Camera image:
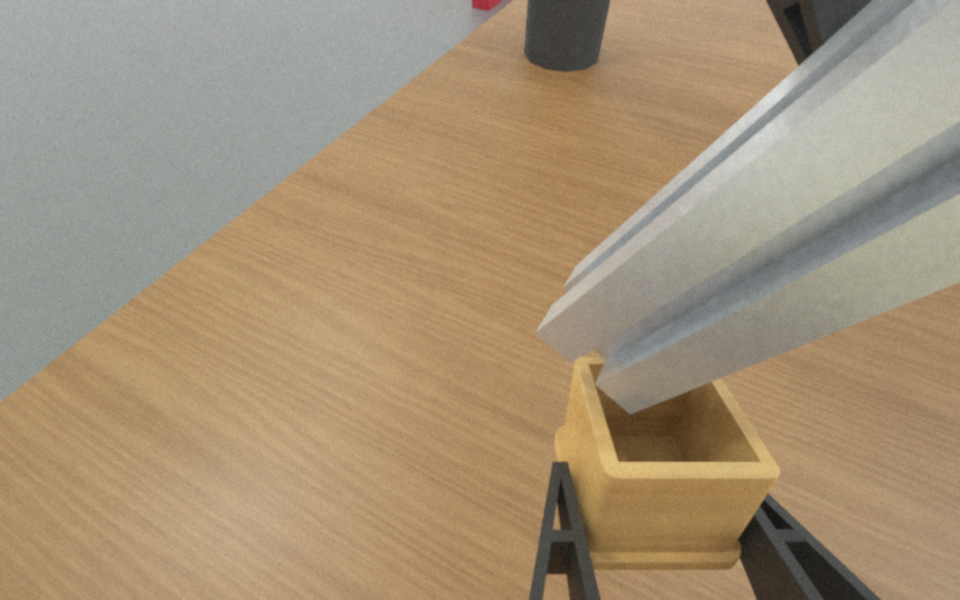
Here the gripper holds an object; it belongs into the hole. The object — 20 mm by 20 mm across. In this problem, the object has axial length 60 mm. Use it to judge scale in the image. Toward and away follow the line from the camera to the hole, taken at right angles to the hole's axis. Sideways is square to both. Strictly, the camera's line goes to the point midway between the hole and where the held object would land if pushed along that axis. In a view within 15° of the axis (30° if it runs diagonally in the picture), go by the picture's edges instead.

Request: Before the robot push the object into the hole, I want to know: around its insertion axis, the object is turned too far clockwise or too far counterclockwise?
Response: Too far clockwise
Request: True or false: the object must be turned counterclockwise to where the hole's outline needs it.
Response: True
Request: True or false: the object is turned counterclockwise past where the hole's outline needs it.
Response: False
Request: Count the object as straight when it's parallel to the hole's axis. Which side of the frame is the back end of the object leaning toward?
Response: Right
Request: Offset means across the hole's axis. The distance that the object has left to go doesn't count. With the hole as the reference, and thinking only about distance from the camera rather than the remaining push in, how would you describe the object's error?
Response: Further from the camera than the target
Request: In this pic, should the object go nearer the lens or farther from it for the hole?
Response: Nearer
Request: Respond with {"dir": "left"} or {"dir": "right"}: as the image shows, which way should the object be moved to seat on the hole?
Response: {"dir": "right"}
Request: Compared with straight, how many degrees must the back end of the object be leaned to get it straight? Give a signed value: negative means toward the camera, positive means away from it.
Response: +9°
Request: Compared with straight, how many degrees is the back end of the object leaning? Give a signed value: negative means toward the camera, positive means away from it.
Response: -9°
